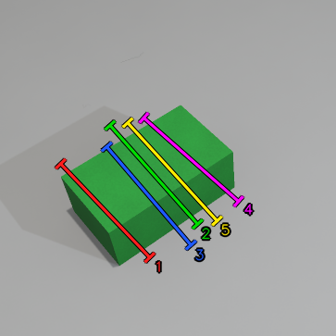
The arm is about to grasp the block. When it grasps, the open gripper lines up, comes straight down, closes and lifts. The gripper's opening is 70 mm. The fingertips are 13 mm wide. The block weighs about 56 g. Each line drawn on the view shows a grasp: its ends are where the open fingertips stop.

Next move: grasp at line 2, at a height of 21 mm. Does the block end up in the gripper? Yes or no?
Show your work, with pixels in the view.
Open fingertips: (110, 125) and (197, 224)
Way in: clear.
The fingers overlap it by 4 mm from their tips.
Width at the pads: 37 mm
Once gripped, the pads press on it head-on.
Weight: about 56 g
Center of mass: (151, 182), 1 mm horizontally from the middle of where it's gripped
The pads can hold that.
Answer: Yes
